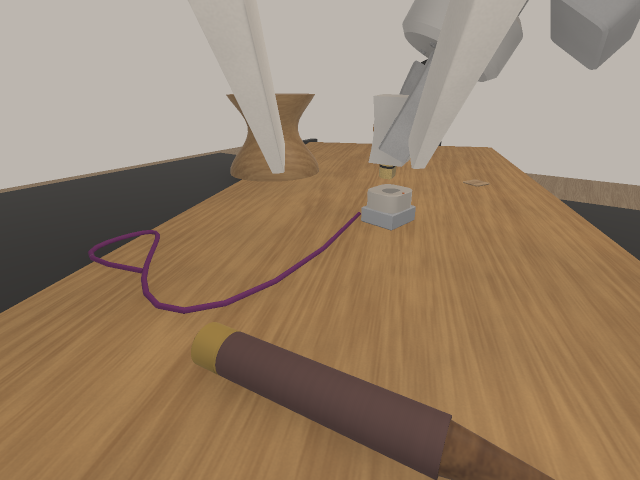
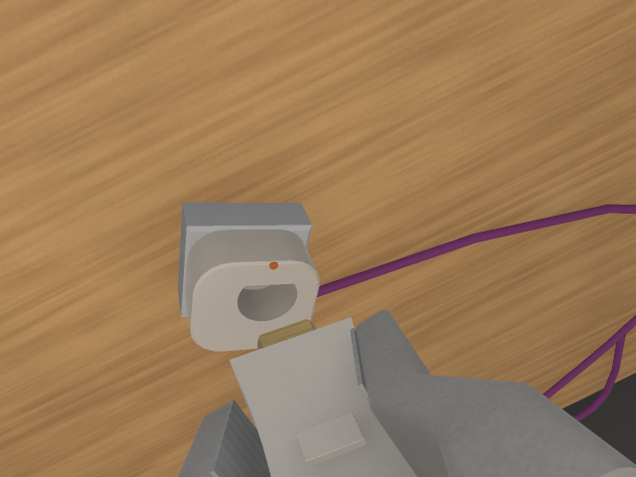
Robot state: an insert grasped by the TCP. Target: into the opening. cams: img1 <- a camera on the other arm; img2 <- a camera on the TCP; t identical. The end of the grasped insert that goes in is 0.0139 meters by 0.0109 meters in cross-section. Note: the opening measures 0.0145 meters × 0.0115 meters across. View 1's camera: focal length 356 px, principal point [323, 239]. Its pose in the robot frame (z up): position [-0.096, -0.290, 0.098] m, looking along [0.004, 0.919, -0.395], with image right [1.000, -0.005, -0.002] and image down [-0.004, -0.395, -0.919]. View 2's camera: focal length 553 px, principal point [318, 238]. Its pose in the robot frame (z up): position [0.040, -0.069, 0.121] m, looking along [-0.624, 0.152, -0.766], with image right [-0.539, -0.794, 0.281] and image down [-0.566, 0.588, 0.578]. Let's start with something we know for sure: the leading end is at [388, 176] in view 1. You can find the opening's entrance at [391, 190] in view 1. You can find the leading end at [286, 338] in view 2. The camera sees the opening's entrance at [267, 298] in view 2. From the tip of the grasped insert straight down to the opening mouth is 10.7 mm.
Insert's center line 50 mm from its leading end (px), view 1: [395, 104]
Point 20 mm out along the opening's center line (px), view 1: [393, 164]
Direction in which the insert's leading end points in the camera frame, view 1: [-0.02, 0.90, 0.44]
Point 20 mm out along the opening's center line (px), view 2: [288, 362]
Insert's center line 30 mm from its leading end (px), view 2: [330, 450]
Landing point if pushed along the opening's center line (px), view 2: [276, 306]
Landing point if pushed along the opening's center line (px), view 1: [387, 190]

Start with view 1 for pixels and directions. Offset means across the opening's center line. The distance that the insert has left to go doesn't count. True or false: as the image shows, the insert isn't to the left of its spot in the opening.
False

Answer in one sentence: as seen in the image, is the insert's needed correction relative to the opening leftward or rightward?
Its needed correction is rightward.

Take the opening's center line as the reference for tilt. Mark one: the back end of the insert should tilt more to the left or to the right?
left

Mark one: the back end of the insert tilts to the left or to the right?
right

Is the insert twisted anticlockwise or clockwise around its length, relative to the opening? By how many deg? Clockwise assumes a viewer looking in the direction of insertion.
Anticlockwise, 19°

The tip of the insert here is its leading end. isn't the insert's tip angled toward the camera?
no

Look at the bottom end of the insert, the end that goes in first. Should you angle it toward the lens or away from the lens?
toward
